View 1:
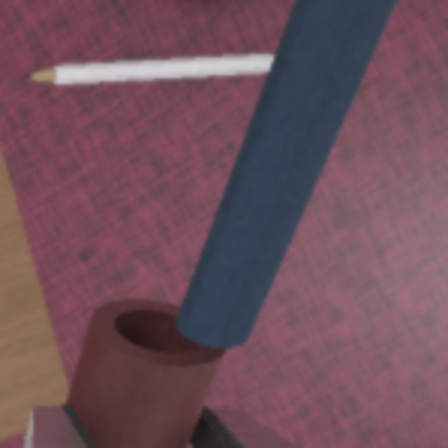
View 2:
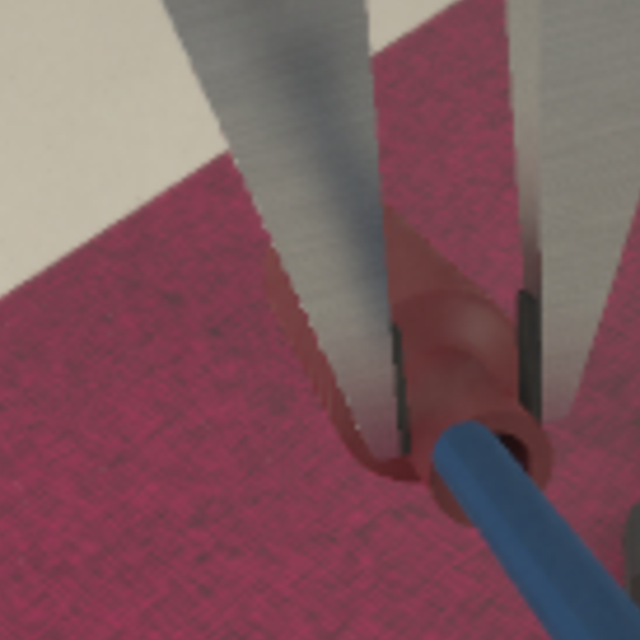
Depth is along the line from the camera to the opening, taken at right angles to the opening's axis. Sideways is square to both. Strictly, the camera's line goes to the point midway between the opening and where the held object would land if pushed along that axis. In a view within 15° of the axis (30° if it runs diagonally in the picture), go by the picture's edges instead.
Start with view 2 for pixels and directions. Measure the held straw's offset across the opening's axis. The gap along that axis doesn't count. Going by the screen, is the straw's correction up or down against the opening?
The correction is down on the screen.
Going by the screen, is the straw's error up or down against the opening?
The error is up on the screen.
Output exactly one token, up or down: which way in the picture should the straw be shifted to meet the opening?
down
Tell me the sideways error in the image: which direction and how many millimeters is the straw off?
Left, 4.9 mm
